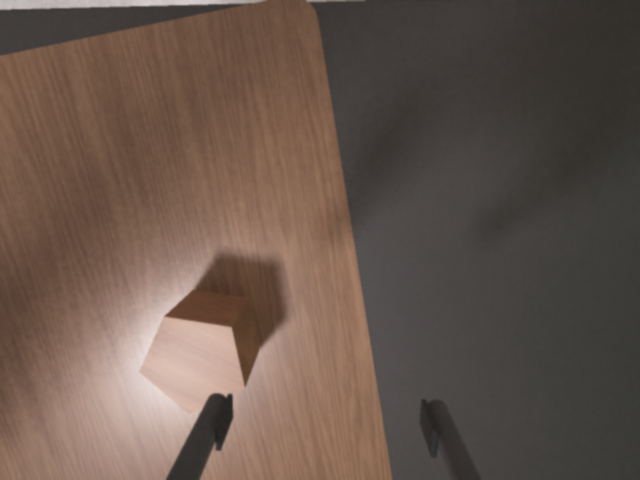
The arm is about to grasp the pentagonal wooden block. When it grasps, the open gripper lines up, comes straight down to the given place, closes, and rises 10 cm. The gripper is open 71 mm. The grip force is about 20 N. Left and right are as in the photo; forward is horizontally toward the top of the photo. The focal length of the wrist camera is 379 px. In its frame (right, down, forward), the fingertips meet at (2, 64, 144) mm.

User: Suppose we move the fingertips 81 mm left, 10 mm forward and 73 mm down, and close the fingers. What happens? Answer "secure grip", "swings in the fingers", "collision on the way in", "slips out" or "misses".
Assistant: secure grip
